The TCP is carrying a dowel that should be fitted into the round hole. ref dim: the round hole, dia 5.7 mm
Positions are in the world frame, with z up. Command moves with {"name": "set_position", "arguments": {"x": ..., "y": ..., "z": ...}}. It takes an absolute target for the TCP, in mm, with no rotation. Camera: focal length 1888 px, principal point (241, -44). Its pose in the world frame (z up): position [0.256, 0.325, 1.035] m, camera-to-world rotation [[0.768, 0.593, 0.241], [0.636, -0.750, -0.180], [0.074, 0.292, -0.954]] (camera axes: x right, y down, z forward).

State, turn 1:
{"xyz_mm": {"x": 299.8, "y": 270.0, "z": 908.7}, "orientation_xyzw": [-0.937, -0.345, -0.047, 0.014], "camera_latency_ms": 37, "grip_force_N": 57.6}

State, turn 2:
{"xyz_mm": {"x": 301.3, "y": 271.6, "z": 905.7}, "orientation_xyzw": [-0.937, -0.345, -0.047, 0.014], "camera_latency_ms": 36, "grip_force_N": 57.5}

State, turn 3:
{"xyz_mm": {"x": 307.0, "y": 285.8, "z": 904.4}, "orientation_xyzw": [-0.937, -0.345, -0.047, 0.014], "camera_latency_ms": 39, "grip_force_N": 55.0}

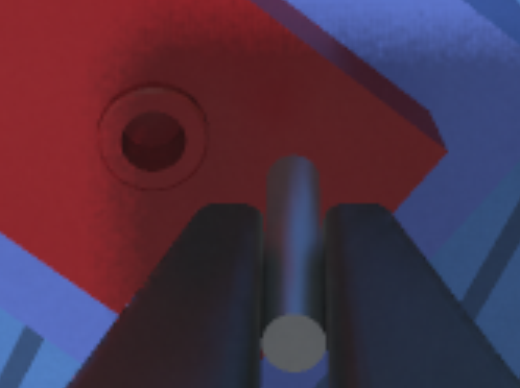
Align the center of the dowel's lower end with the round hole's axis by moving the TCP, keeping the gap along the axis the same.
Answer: {"name": "set_position", "arguments": {"x": 297.6, "y": 279.2, "z": 904.4}}
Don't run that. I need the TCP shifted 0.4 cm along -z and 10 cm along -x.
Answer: {"name": "set_position", "arguments": {"x": 207.0, "y": 285.8, "z": 900.4}}
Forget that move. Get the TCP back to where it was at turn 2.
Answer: {"name": "set_position", "arguments": {"x": 301.3, "y": 271.6, "z": 905.7}}
